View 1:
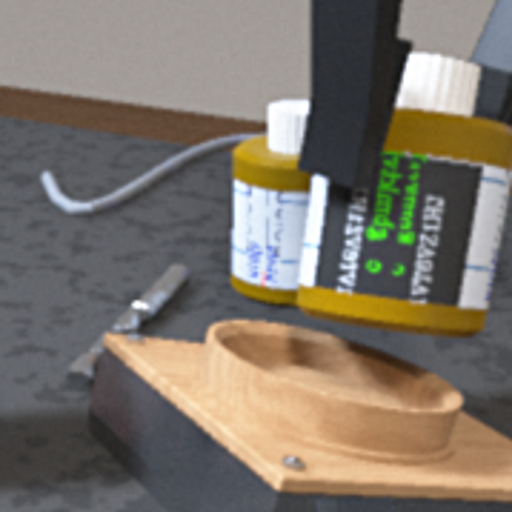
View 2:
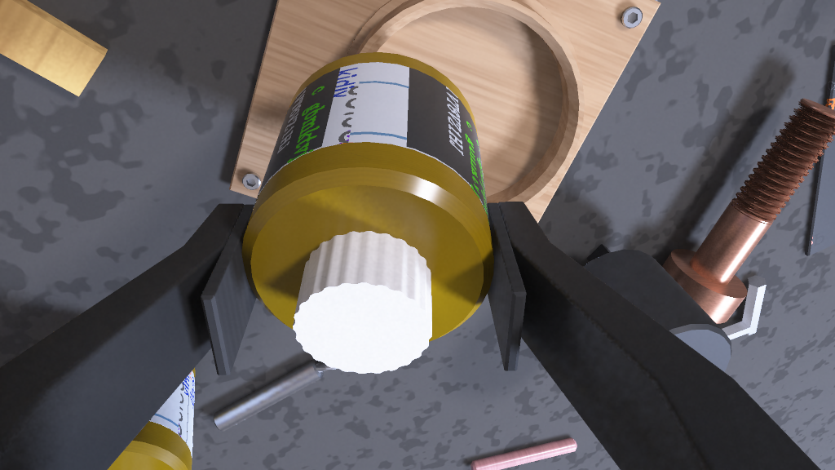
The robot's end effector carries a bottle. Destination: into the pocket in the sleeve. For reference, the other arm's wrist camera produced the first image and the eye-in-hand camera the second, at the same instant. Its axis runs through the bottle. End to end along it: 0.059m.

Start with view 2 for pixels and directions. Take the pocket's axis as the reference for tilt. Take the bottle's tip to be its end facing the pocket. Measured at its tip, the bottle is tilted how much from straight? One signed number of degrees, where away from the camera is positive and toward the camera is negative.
-10.0°

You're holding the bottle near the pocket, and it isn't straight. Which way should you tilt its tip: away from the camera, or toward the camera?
away

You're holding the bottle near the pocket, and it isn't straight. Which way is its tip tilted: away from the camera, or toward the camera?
toward

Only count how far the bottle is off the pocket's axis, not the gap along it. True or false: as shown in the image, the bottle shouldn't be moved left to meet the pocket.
True

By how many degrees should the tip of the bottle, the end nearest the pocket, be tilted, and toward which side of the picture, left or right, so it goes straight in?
2.4° to the left

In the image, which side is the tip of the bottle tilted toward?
Right

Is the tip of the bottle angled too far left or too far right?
Too far right
